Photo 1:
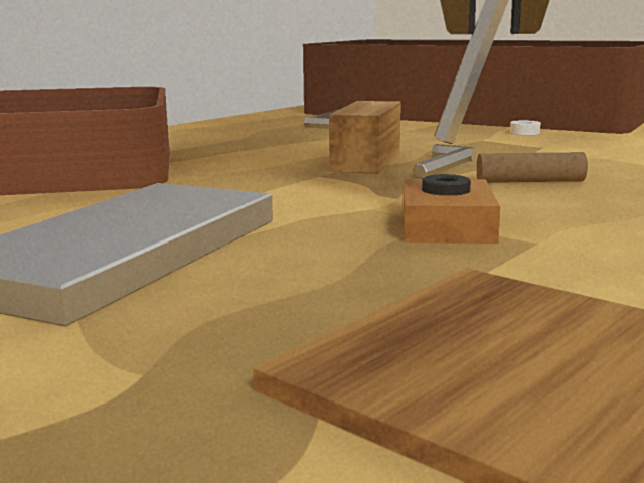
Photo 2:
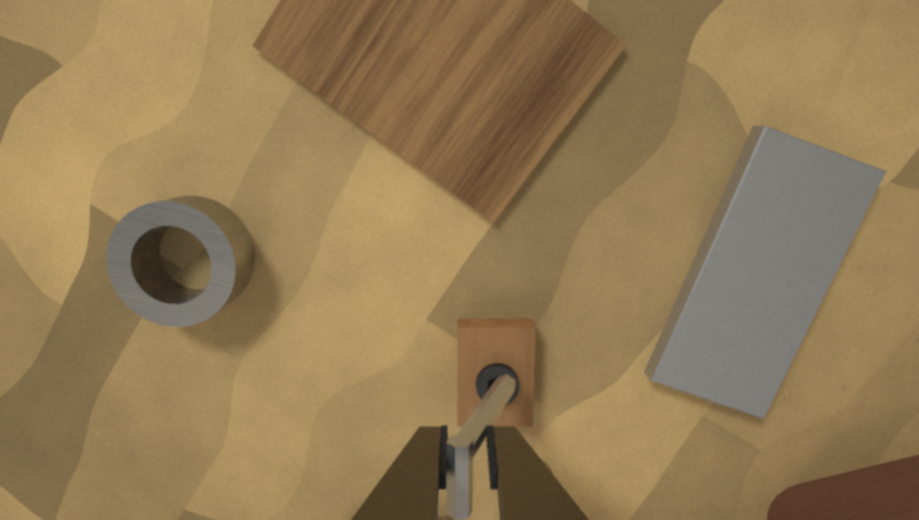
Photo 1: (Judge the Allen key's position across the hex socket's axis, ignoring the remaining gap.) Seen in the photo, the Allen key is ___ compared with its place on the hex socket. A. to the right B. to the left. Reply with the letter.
B
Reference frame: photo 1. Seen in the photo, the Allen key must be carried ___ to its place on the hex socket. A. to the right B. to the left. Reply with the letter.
A
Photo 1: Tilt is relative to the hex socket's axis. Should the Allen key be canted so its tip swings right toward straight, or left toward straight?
Right
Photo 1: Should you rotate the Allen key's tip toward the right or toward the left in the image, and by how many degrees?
Toward the right, 19°
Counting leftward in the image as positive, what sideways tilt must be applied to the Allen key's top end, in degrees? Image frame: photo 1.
19°
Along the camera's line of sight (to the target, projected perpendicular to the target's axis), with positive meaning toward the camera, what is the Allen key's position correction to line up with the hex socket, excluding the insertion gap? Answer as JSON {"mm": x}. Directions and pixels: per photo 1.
{"mm": -7.0}
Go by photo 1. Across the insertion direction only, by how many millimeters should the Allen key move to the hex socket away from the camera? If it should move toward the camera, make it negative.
+7.0 mm
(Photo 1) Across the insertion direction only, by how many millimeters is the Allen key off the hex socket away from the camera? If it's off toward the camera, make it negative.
-7.0 mm
